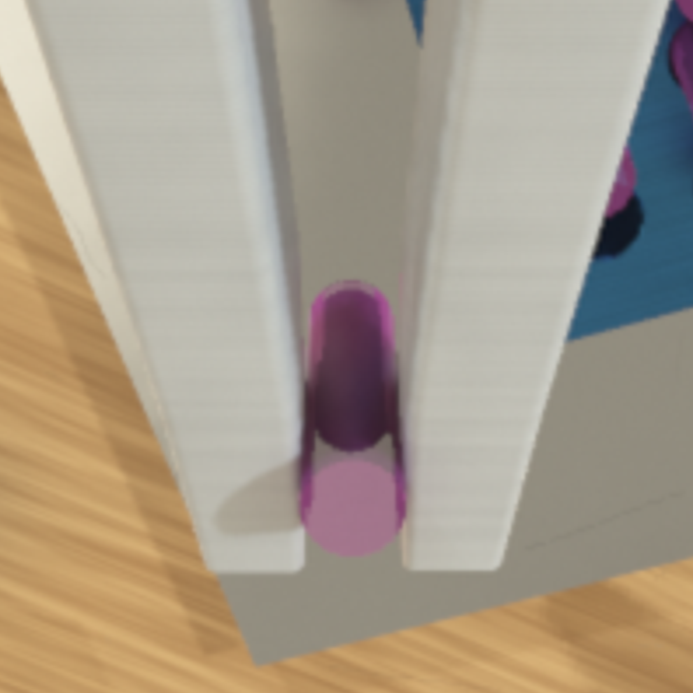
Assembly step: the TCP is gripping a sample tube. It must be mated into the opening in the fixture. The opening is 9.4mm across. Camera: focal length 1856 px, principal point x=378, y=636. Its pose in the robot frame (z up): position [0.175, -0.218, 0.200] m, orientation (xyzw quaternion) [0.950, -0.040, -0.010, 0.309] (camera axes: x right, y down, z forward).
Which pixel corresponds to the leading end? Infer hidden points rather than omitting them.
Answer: x=350, y=317

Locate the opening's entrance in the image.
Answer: x=603, y=221

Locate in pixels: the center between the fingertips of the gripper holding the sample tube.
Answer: x=352, y=473

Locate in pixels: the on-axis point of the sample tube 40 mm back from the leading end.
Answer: x=352, y=484

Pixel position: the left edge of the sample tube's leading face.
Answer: x=313, y=323

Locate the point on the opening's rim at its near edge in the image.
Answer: x=600, y=183

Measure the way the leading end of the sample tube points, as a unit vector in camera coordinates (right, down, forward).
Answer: [-0.02, -0.49, 0.87]

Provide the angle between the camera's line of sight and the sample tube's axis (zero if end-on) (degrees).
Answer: 20°

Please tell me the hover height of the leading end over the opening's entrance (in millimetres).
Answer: 36.0 mm

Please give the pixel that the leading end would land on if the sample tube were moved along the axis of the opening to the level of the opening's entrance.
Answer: x=352, y=178

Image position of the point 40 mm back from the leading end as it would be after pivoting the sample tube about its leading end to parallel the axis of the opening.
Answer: x=347, y=534

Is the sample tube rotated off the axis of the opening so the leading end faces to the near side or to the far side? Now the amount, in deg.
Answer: far side, 7°

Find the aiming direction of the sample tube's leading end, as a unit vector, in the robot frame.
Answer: [-0.02, -0.12, -0.99]

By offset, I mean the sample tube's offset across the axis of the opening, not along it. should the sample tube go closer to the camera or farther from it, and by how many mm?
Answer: farther from the camera, 9.7 mm

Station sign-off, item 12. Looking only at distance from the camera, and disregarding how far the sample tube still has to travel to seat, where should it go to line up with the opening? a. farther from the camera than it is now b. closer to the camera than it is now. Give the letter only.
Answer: a

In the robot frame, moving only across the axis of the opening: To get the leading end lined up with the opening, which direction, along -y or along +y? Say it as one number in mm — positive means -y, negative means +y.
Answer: 7.8

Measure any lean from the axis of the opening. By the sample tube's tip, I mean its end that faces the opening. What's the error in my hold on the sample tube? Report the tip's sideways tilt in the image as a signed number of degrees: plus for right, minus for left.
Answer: -2°

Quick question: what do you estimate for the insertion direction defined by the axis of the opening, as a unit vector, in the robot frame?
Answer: [0.00, 0.00, -1.00]

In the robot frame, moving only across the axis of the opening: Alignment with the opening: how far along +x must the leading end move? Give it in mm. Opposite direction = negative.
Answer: 28.9

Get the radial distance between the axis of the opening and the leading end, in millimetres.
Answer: 29.9 mm
